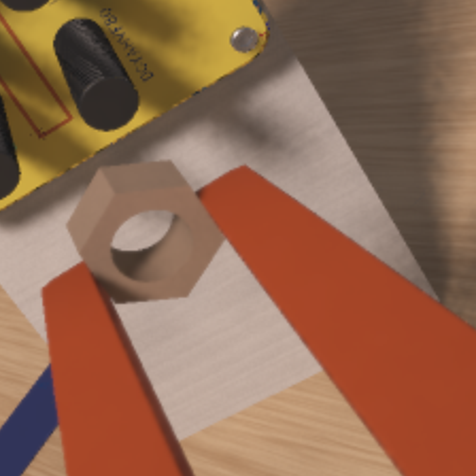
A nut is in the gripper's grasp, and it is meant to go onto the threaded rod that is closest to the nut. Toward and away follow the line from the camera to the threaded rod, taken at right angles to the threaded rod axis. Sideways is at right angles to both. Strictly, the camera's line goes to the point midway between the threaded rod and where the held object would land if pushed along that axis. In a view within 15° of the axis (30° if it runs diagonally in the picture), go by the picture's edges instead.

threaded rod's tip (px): [109, 105]
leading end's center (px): [134, 217]
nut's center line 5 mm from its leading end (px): [144, 234]
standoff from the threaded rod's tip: 34.7 mm
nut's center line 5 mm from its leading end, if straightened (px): [142, 235]
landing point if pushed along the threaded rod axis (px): [91, 115]
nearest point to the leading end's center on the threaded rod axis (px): [156, 204]
